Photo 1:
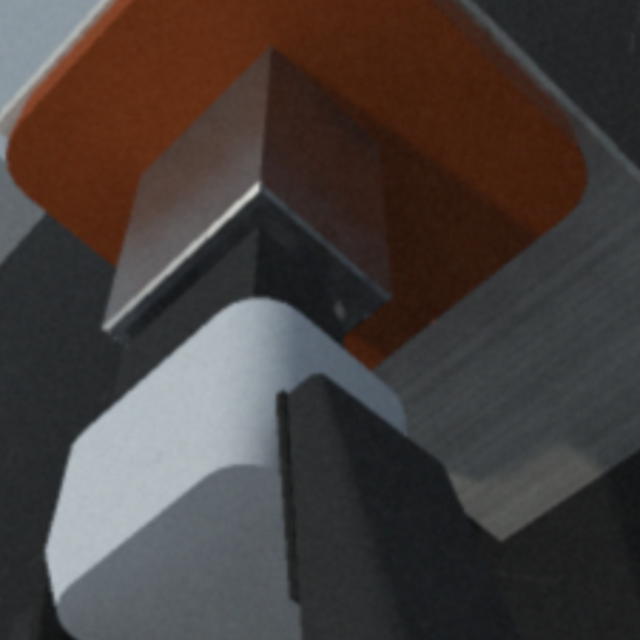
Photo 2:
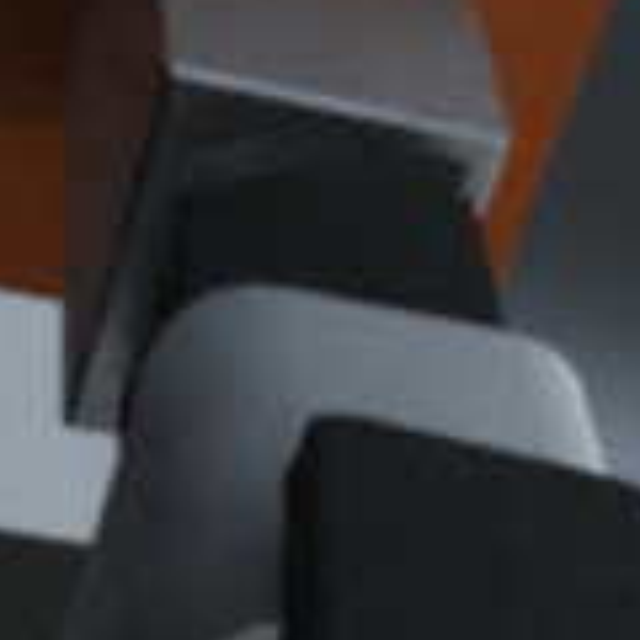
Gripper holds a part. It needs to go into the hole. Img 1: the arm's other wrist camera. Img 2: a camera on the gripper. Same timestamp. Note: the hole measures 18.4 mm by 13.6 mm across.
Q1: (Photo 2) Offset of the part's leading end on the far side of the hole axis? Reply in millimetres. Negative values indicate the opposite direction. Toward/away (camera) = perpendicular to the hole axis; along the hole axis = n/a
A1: 0.0

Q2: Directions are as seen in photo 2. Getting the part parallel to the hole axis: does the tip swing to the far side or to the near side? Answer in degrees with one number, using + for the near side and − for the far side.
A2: 0

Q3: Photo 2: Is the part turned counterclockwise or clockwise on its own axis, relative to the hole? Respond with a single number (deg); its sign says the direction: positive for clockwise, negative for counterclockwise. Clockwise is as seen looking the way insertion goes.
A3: 0

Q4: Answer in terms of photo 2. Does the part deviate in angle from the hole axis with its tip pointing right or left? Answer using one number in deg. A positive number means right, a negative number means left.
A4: 0
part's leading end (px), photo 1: [243, 331]
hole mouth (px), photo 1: [244, 315]
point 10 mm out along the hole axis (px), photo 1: [238, 377]
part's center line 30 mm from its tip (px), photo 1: [222, 559]
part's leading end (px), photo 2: [282, 323]
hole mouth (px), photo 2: [279, 291]
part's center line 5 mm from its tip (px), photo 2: [290, 386]
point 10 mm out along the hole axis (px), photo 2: [295, 417]
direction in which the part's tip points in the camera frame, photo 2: [-0.08, -0.61, 0.79]
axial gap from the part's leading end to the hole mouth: 2.7 mm
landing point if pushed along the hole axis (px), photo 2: [279, 291]
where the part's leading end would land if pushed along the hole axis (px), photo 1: [244, 315]

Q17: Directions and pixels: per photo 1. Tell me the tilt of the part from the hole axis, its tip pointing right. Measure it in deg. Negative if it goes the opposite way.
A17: 0
